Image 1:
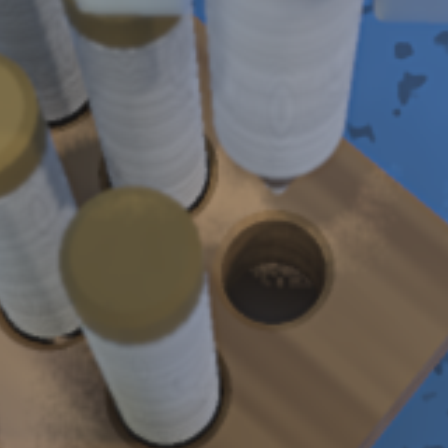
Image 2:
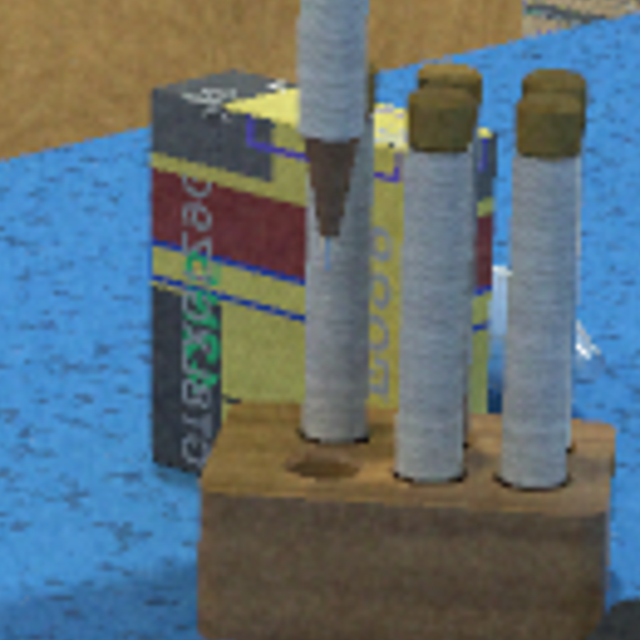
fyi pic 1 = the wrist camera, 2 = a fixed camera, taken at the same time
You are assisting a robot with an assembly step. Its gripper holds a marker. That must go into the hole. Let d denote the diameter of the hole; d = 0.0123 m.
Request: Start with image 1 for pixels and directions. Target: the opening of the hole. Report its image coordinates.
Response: (273, 269)
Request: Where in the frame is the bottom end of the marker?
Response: (277, 188)
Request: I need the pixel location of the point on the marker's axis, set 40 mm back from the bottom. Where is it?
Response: (282, 48)
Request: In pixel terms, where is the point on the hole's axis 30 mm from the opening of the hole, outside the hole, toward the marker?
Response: (276, 201)
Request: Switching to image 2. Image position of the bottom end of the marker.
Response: (328, 270)
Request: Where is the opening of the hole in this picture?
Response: (324, 466)
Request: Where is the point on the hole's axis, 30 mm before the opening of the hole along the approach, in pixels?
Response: (327, 296)
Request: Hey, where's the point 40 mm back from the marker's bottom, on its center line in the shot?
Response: (333, 32)
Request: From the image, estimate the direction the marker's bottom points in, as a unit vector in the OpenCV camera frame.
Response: [-0.05, 0.90, 0.44]
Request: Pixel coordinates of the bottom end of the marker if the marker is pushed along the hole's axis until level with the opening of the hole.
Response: (324, 466)
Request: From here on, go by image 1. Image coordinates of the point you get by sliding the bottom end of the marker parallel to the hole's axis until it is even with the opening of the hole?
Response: (274, 269)
